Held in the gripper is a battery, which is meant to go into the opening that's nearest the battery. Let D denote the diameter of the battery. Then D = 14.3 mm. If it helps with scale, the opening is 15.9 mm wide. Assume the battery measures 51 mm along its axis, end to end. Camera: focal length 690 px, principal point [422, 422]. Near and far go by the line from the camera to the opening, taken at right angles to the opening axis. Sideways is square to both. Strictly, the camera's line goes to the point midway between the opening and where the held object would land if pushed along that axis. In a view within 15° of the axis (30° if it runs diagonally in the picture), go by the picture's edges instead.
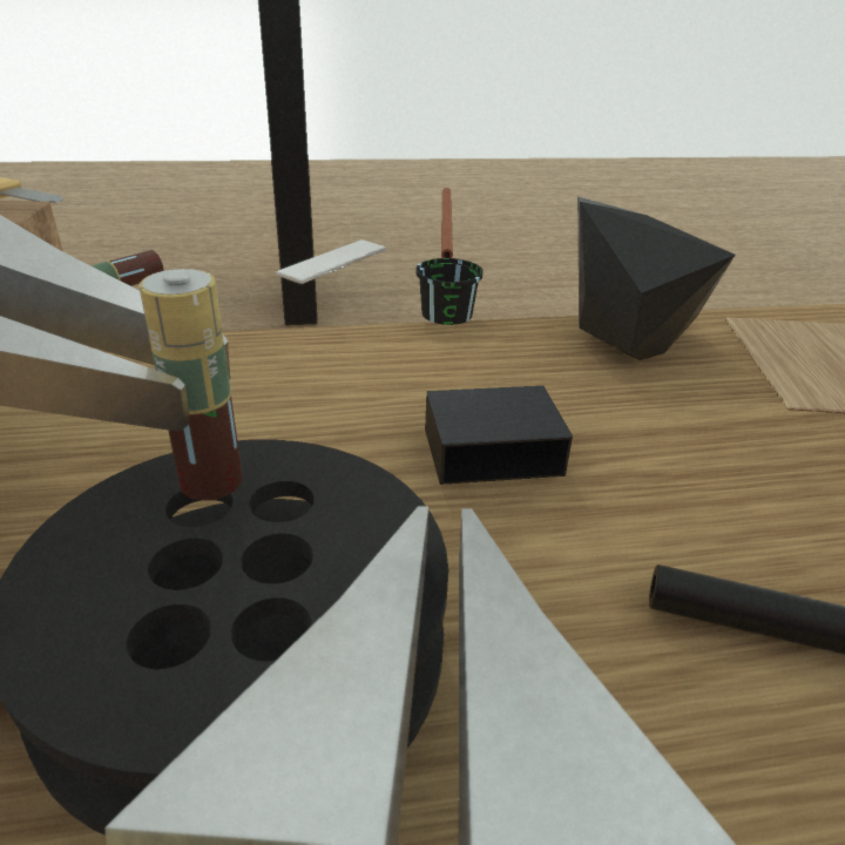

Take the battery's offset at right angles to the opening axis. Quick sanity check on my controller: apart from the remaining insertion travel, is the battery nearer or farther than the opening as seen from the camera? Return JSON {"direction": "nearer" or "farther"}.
{"direction": "nearer"}

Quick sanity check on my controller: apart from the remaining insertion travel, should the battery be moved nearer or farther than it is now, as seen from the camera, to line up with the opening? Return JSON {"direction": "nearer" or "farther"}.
{"direction": "farther"}

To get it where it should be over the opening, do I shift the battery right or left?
left
